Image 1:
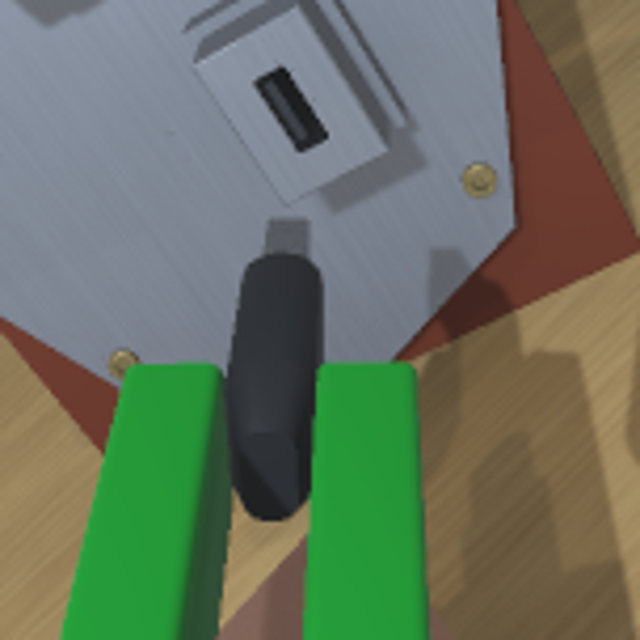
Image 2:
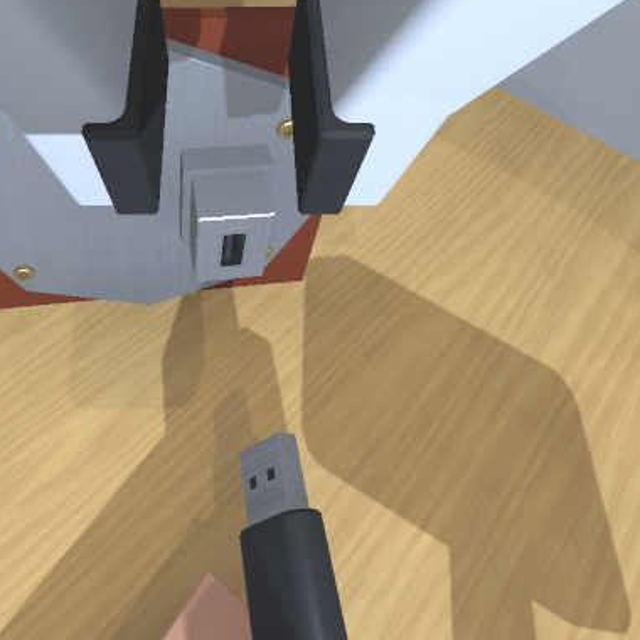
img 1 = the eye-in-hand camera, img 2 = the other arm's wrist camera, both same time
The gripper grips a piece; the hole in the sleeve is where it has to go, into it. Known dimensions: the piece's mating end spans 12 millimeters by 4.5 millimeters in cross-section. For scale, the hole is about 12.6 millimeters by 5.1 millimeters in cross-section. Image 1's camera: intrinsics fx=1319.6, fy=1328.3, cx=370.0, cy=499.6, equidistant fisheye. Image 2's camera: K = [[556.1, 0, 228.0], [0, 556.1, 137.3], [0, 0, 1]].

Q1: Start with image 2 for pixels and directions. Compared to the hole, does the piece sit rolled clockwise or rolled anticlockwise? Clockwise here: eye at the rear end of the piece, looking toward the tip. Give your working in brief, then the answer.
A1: Across its tip, its midline runs from (256, 443) to (275, 444)
Matched to the hole, that would run from (254, 445) to (278, 442)
So it's rolled about 30° clockwise
Answer: Clockwise
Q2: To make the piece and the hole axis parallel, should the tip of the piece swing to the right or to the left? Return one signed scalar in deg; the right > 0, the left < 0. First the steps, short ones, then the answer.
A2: Tip at (266, 444)
20 mm back along its center line: (288, 580)
If it were straight, that would be at (290, 579)
The difference has a component of 2.4 px to the left
At about 6.27 px/mm, that's 2.4 / 6.27 = 0.4 mm
Its rear end leans asin(0.4 / 20) = 1° that way, so its tip points to the right
Answer: -1
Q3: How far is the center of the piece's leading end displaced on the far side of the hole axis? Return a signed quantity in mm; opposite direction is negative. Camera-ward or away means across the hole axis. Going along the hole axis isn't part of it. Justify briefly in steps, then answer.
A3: Image 2: tip at (266, 444), hole at (232, 250)
Image 1: tip at (290, 264), hole at (291, 109)
Let g be the gap along the axis, d the offset away from image 2's camera, and s the offset to the right in image 2
s ≈ -0.4 mm
In image 2 it looks 35.6 mm out along the axis: 0.83 g + 0.56 d = 35.6
In image 1 it looks 2.3 mm across the axis (right is positive): 0.76 d + 0.65 s = 2.3
Solving: g = 40.6 mm, d = 3.4 mm
Answer: 3.4
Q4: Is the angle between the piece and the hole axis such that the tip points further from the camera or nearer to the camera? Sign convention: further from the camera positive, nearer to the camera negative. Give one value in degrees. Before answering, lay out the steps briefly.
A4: If it were straight, the piece would be seen about 74° from end-on
It's seen about 75° from end-on
Its rear end leans 75 - 74 = 1° further from the camera, so its tip points nearer to the camera
Answer: -1
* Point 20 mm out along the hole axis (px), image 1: (283, 167)
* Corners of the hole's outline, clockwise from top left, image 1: (251, 81), (283, 63), (330, 137), (299, 154)
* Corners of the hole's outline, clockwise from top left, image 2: (223, 234), (246, 233), (241, 264), (220, 266)
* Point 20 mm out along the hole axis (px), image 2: (247, 331)
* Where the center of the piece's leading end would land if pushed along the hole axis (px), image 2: (232, 258)
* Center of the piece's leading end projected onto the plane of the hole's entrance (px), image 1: (305, 128)
